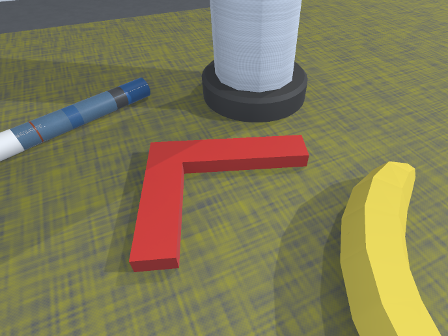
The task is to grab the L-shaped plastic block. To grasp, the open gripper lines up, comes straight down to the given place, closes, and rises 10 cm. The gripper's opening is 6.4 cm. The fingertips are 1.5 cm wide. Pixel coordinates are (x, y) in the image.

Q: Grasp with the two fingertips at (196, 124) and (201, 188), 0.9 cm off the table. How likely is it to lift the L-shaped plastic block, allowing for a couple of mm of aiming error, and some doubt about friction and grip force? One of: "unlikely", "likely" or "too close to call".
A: too close to call
